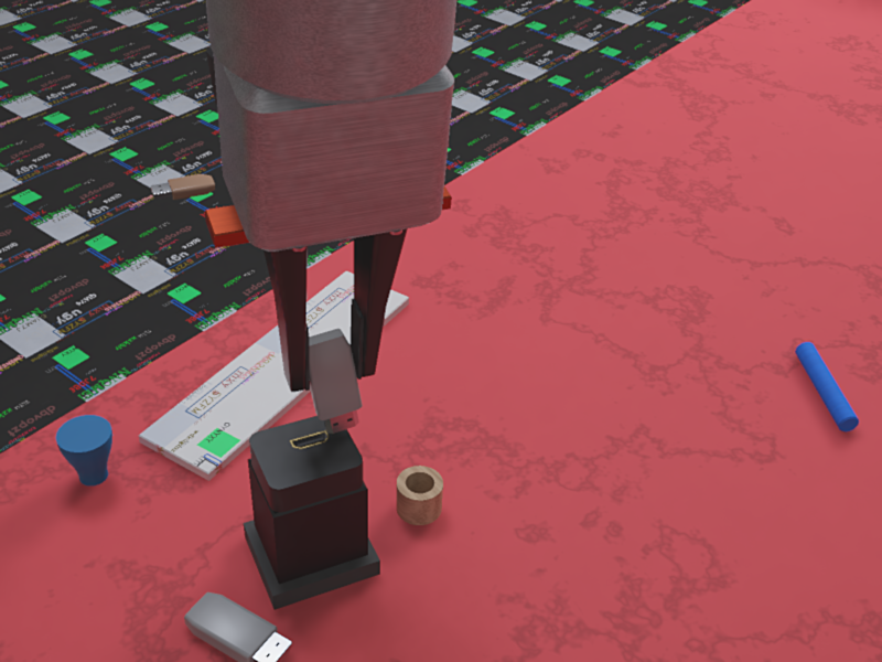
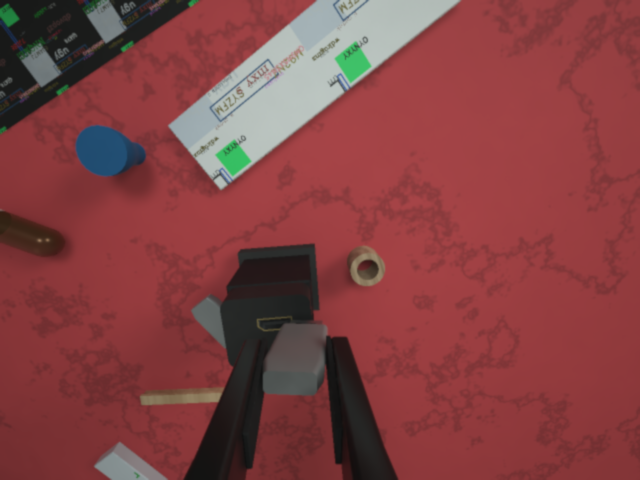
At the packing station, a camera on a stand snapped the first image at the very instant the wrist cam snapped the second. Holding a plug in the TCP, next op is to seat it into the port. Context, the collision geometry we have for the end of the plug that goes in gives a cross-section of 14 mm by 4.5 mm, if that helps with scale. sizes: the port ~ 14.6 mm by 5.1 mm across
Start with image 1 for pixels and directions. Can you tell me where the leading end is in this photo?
(343, 427)
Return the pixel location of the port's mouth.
(310, 440)
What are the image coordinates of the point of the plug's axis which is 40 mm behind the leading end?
(325, 346)
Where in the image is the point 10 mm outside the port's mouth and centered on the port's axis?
(309, 423)
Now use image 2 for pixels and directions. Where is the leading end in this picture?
(307, 325)
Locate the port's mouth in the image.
(275, 323)
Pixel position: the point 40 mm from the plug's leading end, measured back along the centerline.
(292, 374)
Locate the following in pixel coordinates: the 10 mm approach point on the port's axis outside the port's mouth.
(272, 336)
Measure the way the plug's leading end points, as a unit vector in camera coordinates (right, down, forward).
[0.07, -0.06, 1.00]
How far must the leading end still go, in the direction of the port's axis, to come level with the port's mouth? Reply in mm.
2.7 mm
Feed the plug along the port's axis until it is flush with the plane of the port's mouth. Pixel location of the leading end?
(307, 322)
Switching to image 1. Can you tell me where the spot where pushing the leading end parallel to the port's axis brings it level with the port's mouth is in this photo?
(343, 432)
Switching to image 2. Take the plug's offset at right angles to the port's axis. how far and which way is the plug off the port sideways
14.1 mm right
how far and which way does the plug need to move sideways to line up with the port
14.1 mm left
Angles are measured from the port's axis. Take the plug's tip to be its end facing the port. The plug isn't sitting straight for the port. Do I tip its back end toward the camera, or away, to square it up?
Away
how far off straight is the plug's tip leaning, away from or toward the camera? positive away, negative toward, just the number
+9°
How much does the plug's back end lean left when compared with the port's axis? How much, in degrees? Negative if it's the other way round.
7
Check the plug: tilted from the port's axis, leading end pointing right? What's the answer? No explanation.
yes
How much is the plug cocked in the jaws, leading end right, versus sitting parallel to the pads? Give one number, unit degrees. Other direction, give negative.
7
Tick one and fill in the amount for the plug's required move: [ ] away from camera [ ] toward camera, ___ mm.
Away from camera, 2.1 mm
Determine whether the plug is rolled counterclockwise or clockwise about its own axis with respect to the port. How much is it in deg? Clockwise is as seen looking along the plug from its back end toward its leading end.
clockwise, 4 degrees
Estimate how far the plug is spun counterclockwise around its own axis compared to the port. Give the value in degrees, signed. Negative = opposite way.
-4
